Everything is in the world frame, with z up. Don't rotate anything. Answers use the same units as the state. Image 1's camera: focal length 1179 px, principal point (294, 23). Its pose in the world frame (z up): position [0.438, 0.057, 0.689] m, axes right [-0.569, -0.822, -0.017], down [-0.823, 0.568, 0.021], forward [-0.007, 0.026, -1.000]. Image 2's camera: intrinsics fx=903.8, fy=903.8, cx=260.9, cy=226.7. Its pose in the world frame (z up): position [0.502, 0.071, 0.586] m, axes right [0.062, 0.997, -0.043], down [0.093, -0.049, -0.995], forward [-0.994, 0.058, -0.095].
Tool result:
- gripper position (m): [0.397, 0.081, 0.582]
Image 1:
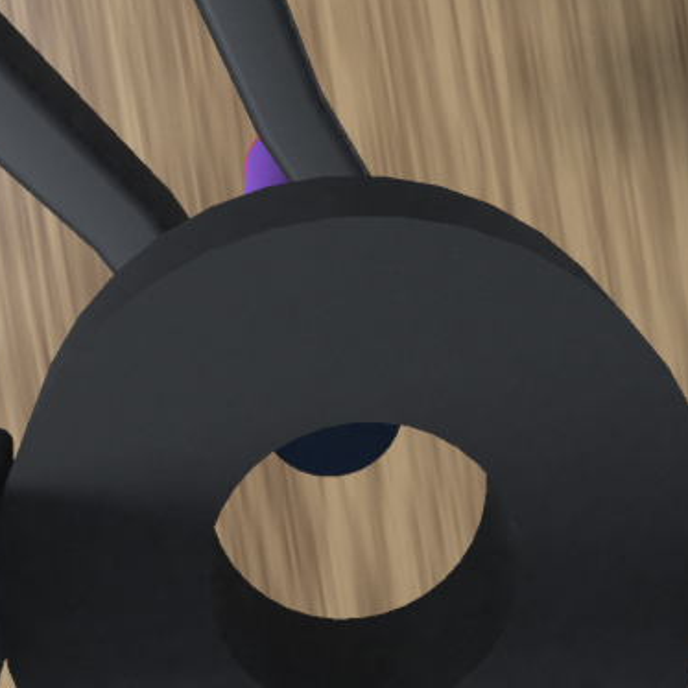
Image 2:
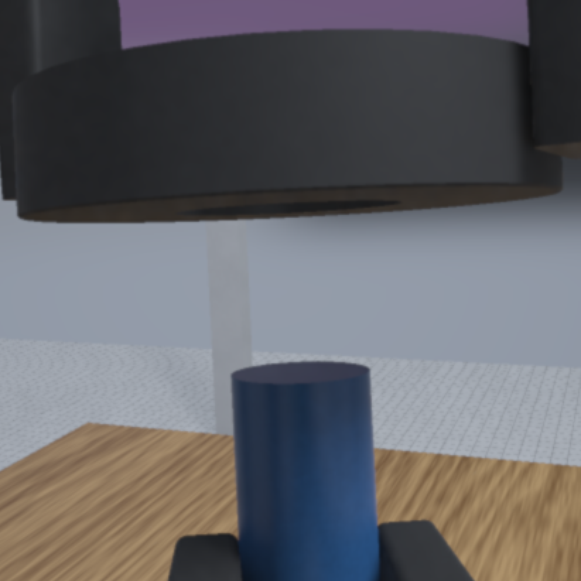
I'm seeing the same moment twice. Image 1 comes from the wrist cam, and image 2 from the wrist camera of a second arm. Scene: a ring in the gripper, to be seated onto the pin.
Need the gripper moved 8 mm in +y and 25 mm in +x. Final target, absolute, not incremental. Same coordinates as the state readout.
[0.422, 0.089, 0.582]
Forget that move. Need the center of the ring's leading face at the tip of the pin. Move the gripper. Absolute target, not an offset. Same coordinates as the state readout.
[0.399, 0.081, 0.563]
